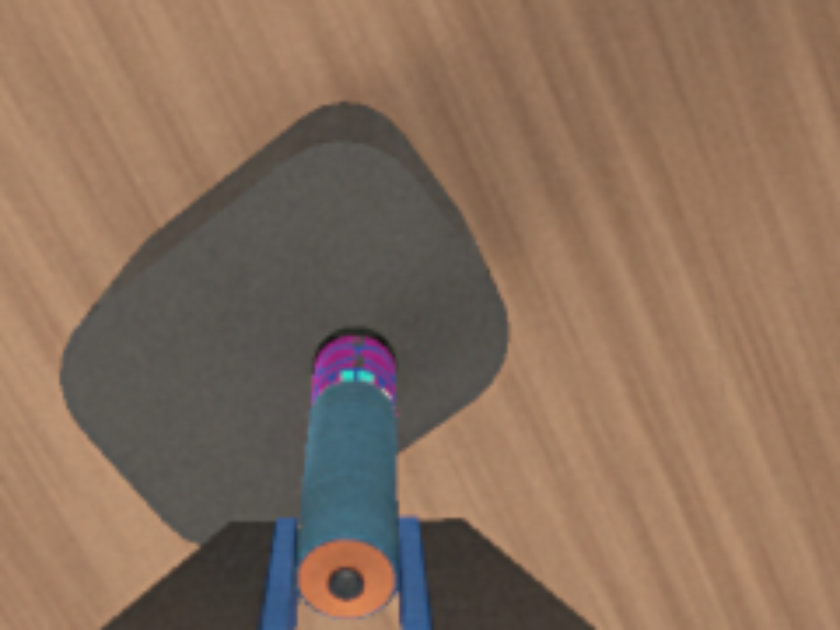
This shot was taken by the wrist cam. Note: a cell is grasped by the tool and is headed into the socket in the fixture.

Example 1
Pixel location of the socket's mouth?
(355, 366)
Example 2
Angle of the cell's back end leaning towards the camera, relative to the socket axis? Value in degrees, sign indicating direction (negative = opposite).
-10.1
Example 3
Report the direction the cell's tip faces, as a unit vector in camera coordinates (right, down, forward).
[0.02, -0.50, 0.87]
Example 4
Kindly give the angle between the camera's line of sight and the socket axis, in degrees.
17.6
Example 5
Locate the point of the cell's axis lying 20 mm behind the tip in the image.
(351, 452)
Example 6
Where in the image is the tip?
(355, 371)
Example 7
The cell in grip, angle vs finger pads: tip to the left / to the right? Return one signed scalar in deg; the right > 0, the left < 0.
1.2
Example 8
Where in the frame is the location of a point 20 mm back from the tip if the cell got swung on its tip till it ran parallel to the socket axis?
(355, 424)
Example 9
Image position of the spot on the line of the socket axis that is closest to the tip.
(355, 372)
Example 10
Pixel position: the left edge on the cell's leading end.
(316, 370)
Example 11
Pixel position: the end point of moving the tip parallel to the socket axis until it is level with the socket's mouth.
(355, 365)
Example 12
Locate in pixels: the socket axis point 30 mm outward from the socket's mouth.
(355, 450)
